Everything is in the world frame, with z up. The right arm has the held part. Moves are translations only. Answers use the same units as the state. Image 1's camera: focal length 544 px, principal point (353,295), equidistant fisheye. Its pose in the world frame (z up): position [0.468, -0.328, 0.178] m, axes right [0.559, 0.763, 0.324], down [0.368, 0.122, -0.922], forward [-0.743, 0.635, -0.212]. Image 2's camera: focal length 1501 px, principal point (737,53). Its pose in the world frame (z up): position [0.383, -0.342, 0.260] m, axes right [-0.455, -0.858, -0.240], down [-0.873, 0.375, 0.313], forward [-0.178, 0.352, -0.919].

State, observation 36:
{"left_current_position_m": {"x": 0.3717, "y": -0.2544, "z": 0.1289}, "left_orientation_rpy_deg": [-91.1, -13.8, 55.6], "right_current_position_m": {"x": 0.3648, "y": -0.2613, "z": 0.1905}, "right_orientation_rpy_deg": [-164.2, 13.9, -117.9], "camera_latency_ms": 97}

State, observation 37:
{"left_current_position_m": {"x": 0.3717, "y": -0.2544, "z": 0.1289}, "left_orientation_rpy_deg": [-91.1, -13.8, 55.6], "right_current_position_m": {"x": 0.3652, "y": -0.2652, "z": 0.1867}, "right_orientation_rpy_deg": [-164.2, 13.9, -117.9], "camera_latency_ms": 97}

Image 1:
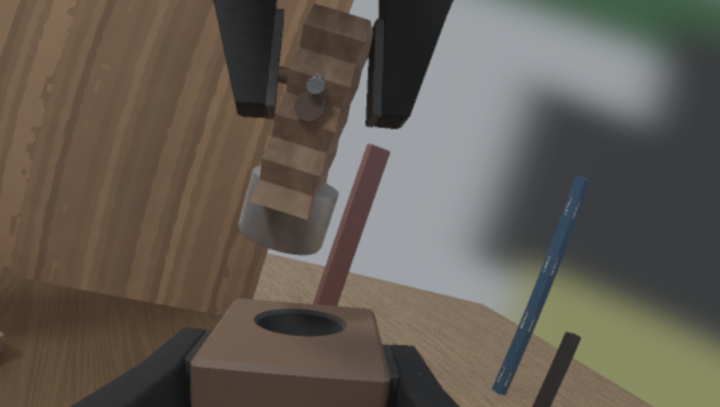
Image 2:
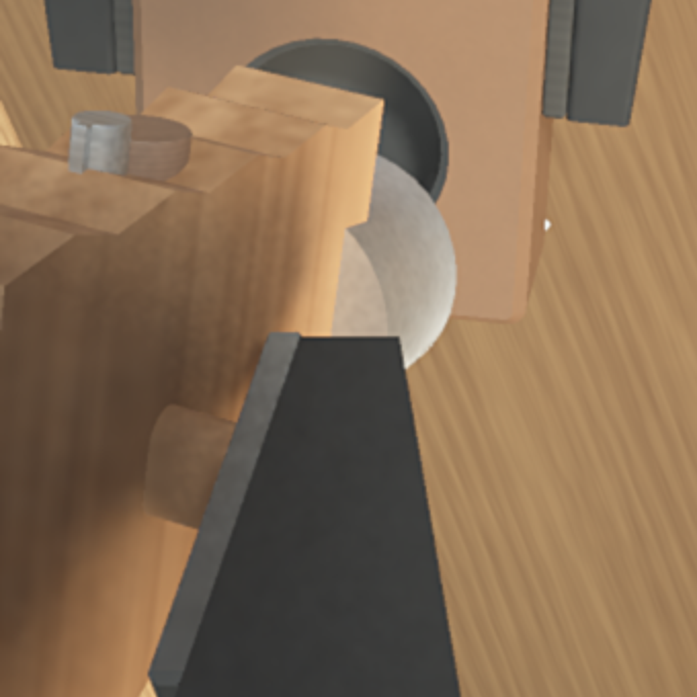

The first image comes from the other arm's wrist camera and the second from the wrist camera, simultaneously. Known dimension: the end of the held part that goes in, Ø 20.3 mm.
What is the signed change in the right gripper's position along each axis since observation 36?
{"x": 0.0004, "y": -0.0039, "z": -0.0038}

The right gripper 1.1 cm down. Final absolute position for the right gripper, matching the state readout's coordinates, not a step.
{"x": 0.3652, "y": -0.2652, "z": 0.1757}
